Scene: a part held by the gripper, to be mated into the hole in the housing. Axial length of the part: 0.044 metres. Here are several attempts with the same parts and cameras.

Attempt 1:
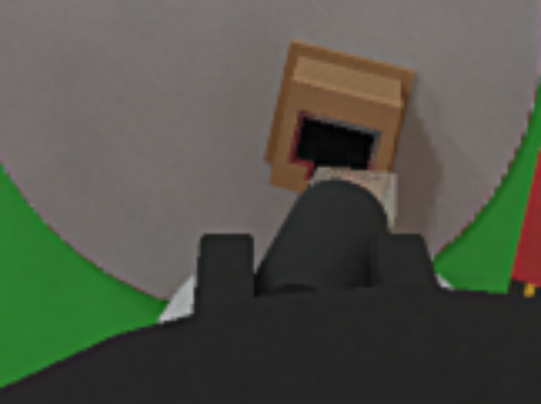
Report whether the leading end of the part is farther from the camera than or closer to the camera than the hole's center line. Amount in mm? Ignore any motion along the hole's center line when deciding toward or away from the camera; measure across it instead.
1.7 mm farther
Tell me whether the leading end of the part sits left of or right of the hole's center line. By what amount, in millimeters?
4.1 mm right
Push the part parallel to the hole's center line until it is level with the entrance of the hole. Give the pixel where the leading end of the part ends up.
(358, 160)

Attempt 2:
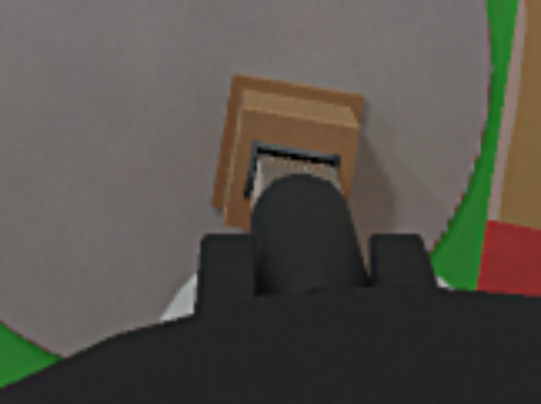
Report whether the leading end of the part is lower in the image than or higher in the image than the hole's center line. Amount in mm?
0.0 mm
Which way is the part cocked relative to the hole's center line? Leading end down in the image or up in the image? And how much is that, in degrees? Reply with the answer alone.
6° up
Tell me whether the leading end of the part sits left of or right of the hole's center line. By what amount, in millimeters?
0.0 mm
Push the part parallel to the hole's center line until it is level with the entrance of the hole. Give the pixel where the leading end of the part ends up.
(292, 176)

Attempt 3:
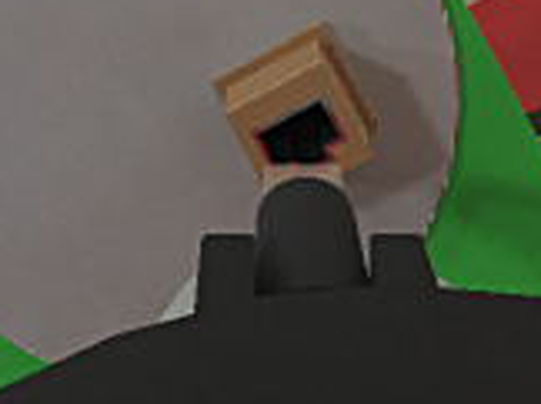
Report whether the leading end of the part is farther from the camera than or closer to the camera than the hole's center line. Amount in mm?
2.2 mm farther
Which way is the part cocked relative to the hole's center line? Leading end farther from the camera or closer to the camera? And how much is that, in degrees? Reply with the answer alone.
0°
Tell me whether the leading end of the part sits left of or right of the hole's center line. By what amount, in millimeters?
0.5 mm left
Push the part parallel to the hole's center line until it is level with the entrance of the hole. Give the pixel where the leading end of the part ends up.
(297, 149)

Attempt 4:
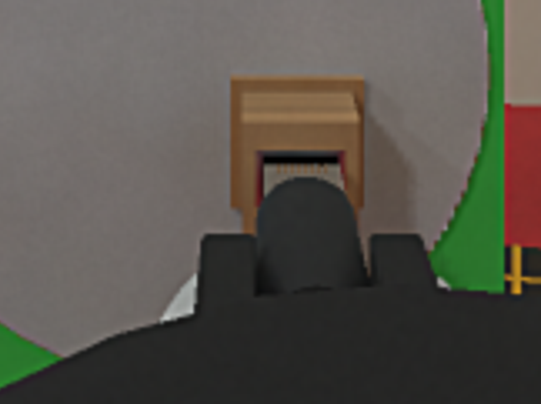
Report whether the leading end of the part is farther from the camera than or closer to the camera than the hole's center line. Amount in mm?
0.0 mm
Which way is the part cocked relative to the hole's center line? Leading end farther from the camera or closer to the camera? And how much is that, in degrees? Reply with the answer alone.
0°
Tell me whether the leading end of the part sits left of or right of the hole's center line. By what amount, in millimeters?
0.0 mm
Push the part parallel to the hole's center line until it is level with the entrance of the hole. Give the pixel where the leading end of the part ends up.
(300, 178)

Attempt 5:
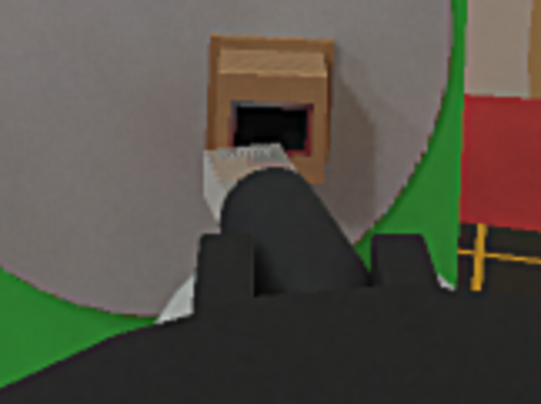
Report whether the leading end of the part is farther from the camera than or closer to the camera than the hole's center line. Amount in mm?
0.1 mm closer
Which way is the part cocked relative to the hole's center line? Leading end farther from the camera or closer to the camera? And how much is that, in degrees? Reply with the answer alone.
6° closer
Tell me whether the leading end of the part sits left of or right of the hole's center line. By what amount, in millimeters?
4.8 mm left
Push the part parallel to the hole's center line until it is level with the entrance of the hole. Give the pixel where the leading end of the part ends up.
(242, 127)

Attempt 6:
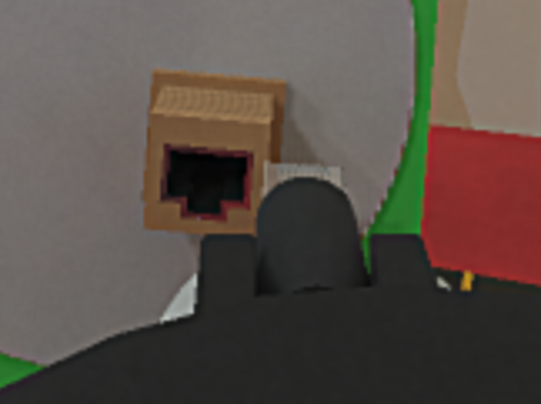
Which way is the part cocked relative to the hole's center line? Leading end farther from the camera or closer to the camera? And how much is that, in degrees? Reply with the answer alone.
0°
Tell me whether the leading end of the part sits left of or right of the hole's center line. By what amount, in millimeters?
14.4 mm right
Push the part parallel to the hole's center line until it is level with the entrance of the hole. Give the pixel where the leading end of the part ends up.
(301, 185)

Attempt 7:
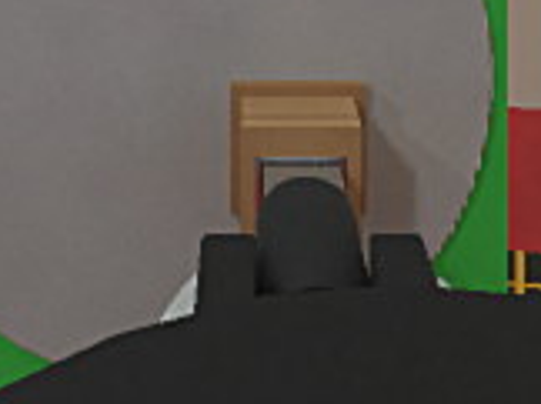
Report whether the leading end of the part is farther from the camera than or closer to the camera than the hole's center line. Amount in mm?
0.0 mm
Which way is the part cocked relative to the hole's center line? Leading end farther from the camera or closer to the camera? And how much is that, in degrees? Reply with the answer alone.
0°
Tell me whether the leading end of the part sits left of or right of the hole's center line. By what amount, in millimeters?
0.0 mm
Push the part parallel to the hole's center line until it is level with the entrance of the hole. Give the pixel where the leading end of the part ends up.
(301, 185)

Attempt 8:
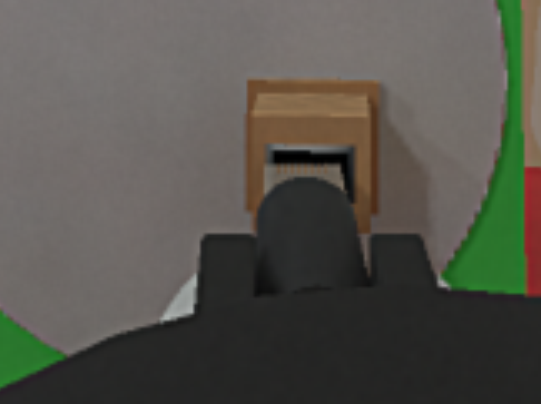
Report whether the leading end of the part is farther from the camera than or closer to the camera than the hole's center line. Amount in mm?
1.0 mm farther
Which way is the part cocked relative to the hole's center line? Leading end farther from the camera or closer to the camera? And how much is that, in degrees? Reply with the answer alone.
4° closer
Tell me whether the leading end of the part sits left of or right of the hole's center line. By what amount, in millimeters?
1.3 mm left
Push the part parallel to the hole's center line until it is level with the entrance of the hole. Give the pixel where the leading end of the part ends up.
(301, 179)
